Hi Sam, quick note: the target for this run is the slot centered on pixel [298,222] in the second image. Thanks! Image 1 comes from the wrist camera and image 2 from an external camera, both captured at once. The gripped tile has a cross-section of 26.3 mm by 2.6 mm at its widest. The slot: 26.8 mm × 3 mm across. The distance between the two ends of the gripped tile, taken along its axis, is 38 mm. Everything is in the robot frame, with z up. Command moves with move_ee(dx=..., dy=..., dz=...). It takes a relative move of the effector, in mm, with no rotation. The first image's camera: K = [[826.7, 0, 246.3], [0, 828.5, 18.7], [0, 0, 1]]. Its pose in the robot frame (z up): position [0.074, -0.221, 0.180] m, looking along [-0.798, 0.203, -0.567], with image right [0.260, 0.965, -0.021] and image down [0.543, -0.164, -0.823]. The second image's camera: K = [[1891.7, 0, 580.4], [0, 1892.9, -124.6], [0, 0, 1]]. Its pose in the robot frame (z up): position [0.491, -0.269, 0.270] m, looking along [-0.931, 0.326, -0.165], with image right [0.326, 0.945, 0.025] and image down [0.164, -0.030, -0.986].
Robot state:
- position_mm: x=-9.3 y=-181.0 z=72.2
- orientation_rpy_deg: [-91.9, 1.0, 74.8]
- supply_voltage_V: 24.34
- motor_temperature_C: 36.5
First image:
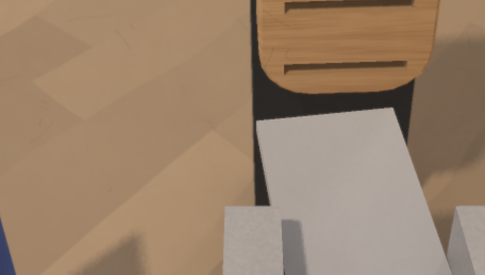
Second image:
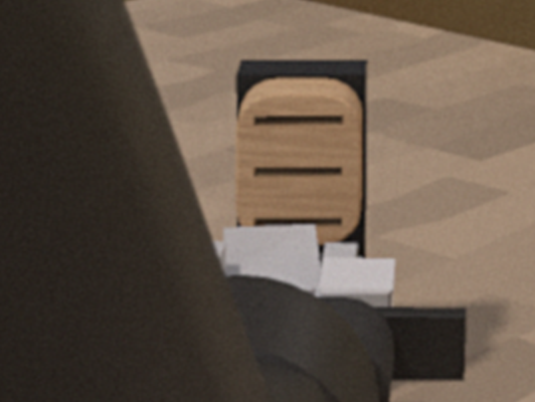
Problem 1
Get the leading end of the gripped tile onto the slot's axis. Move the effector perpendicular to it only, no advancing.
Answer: move_ee(dx=1.7, dy=6.9, dz=-6.2)
